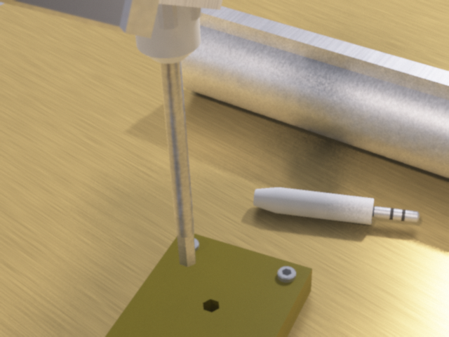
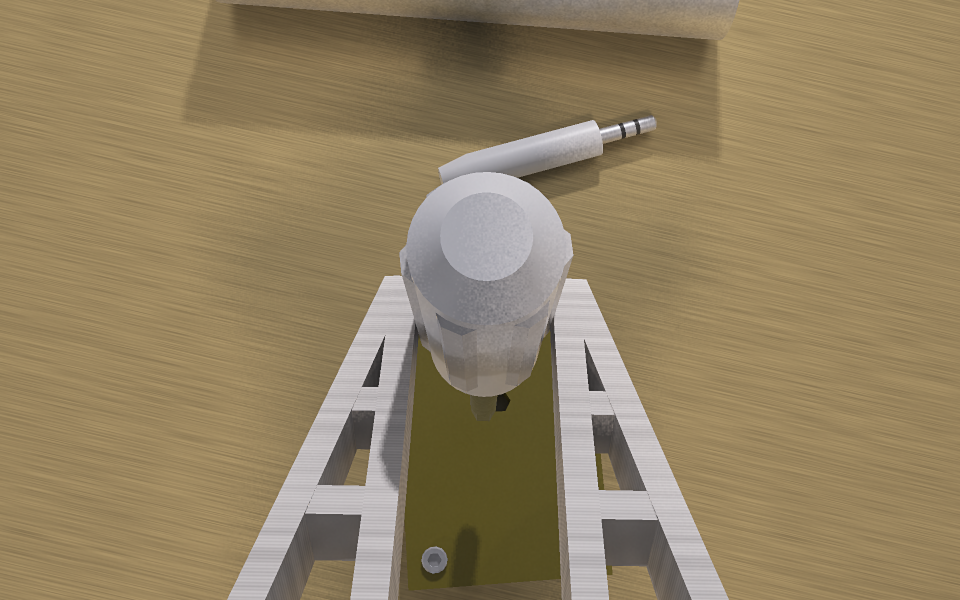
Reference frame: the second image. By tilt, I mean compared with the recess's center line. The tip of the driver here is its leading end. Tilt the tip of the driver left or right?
Left

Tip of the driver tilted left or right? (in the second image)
Right

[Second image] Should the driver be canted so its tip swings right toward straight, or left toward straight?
Left

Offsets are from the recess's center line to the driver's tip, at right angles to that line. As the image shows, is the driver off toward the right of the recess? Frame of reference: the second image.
No

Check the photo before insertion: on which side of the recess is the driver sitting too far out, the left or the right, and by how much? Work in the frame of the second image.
The left, 3.8 mm

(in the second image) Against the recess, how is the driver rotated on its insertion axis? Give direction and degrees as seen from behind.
Clockwise 5°

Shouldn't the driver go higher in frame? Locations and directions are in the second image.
Yes
